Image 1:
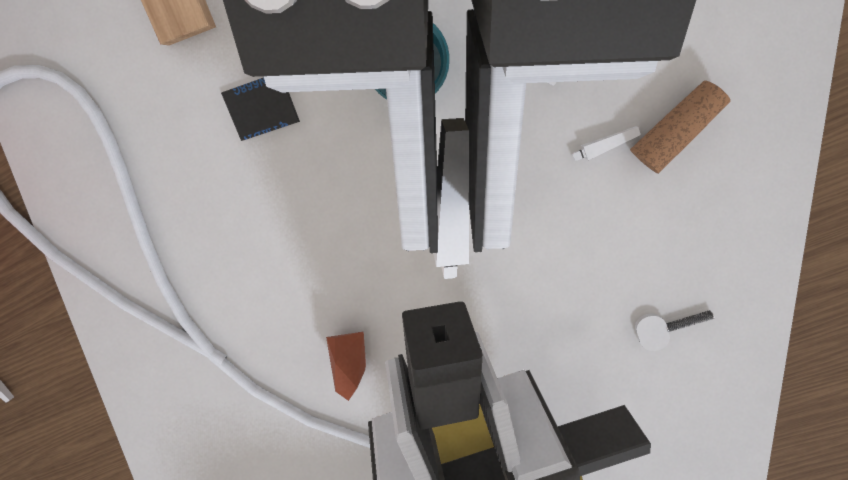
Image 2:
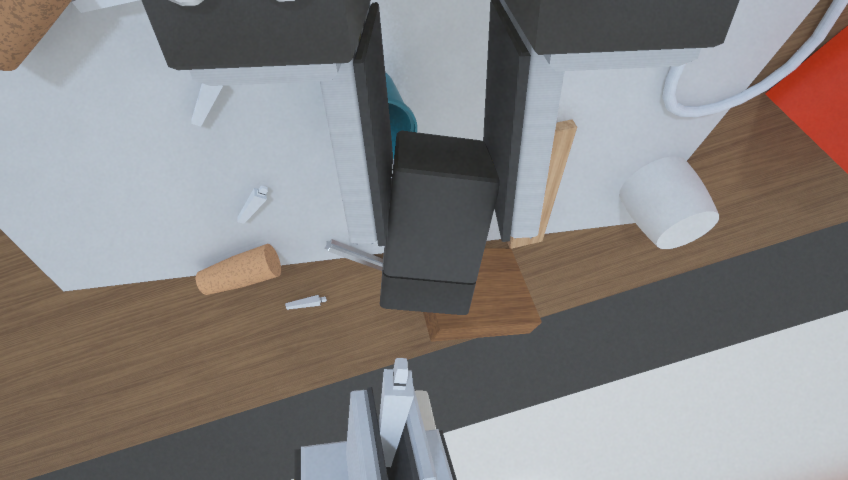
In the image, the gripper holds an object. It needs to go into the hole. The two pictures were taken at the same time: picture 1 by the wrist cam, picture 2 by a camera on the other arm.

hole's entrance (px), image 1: x=440, y=333
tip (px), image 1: x=448, y=272
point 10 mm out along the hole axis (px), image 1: x=439, y=301
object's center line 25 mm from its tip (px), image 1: x=453, y=154
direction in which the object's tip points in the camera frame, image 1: [0.00, 0.75, 0.66]
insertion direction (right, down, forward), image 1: [0.04, 0.77, 0.64]
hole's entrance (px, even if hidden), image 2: x=423, y=281
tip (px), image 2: x=402, y=363
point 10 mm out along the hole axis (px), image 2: x=416, y=324
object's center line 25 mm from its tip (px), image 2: x=386, y=445
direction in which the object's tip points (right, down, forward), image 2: [0.17, -0.86, -0.49]
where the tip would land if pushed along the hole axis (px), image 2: x=414, y=286
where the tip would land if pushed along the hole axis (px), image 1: x=449, y=337

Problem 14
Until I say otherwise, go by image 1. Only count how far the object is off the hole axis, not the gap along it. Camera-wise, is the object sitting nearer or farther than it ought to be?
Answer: nearer

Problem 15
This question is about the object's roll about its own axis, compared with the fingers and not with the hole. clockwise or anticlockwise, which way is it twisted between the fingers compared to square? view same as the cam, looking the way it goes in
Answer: anticlockwise

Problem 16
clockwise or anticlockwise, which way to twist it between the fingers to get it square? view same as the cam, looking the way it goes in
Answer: clockwise

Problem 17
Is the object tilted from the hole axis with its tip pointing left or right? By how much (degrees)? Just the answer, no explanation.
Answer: left, 2°

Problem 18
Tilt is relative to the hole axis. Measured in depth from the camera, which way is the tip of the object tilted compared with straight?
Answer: Away from the camera

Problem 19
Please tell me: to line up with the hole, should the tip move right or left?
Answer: left

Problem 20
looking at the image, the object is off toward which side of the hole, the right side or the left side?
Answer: the right side
